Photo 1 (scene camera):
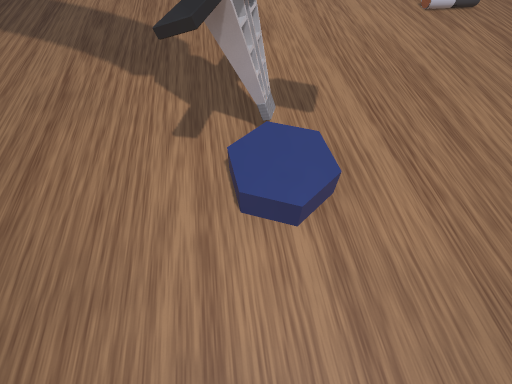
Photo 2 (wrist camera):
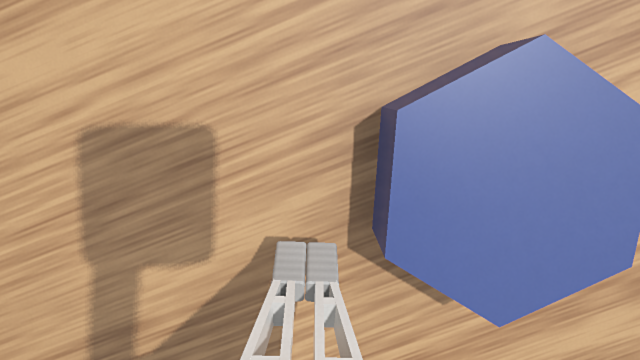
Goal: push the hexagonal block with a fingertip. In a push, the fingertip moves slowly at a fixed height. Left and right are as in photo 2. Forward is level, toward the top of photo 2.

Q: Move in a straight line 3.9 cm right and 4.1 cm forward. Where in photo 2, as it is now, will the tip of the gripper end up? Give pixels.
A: [451, 106]

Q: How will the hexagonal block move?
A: It slides, and turns clockwise by about 25° (seen from above).
